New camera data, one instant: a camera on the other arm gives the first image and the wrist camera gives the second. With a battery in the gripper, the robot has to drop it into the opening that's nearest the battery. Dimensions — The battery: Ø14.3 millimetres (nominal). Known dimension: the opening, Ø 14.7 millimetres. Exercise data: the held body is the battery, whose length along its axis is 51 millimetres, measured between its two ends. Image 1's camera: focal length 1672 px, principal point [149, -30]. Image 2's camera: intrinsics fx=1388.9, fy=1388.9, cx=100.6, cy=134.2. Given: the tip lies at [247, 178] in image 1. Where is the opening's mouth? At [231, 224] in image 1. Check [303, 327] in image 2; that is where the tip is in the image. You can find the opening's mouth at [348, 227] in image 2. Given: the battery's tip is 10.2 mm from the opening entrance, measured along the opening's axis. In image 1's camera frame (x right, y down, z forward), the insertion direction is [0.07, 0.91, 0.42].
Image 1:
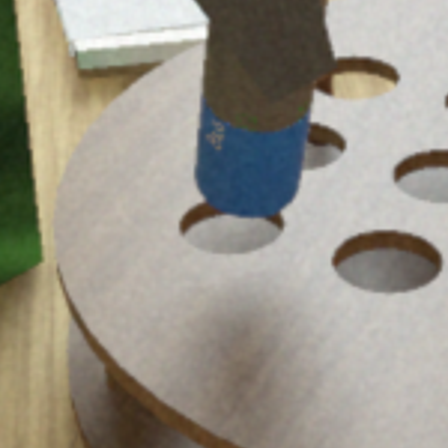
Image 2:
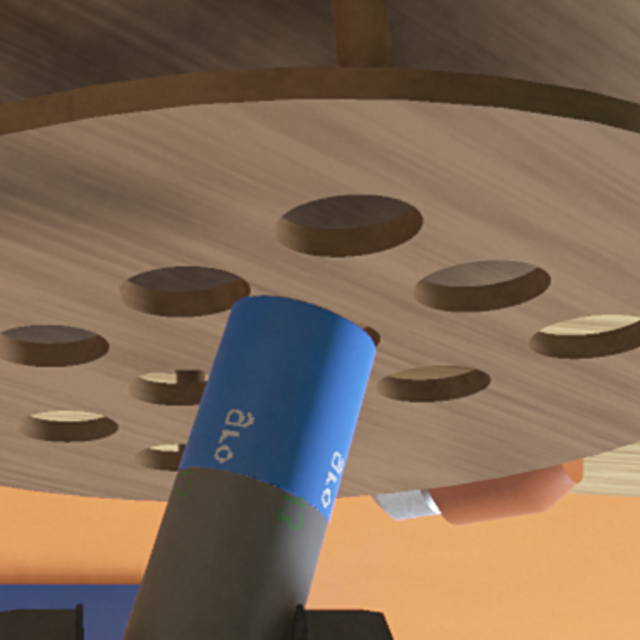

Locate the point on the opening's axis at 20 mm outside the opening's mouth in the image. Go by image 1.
[225, 98]
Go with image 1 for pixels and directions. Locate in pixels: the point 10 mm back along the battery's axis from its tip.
[253, 129]
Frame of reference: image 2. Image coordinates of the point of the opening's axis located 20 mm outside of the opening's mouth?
[366, 423]
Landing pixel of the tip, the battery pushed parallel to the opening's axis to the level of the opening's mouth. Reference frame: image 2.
[296, 231]
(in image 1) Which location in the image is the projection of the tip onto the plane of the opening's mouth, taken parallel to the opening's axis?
[250, 242]
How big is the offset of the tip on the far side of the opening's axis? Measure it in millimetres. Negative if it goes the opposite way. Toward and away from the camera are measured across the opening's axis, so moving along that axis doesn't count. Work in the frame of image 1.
-5
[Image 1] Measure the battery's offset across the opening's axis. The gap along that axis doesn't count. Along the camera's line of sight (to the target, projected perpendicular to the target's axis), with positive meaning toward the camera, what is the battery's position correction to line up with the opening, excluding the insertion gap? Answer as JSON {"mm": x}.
{"mm": -5}
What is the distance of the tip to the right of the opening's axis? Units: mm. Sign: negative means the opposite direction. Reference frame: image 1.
2
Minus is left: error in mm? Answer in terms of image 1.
2 mm
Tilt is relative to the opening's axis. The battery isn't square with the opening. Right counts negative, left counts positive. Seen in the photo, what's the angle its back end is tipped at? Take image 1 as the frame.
-6°
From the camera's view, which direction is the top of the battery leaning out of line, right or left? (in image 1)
Right
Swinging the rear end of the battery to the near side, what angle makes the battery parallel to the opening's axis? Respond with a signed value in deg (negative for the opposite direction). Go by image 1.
-19
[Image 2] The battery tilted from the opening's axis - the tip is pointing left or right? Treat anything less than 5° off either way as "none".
right
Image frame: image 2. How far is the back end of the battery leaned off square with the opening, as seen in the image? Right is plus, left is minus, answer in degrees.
-19°
